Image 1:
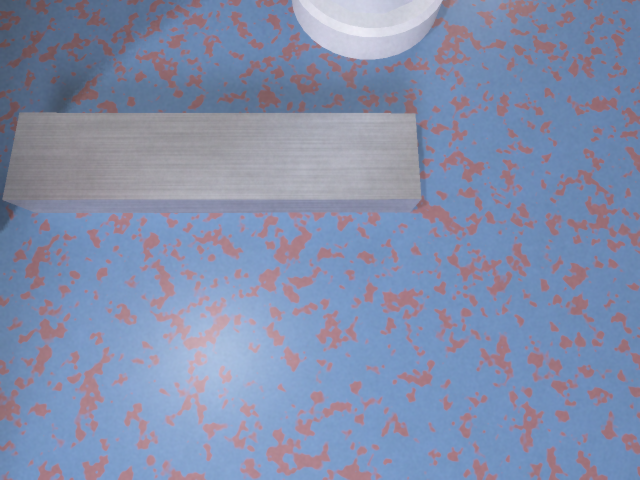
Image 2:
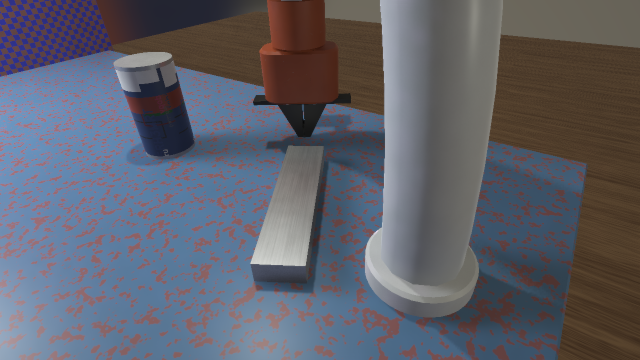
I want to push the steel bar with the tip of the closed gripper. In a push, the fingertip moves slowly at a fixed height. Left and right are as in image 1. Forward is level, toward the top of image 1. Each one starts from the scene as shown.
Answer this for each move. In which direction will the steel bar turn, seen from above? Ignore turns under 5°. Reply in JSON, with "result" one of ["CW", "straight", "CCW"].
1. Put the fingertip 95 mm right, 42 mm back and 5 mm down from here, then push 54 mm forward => {"result": "CW"}
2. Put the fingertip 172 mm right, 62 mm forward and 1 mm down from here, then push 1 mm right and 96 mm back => {"result": "CW"}
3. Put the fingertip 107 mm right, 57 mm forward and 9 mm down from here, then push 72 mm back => {"result": "CCW"}
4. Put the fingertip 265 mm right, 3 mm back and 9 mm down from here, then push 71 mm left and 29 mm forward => {"result": "CCW"}
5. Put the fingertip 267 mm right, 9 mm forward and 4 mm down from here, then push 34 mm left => {"result": "straight"}
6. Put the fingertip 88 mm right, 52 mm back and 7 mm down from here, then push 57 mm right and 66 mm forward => {"result": "CW"}
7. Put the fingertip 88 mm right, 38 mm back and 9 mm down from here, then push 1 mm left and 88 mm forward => {"result": "CW"}
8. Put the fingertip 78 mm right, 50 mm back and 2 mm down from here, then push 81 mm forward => {"result": "CW"}
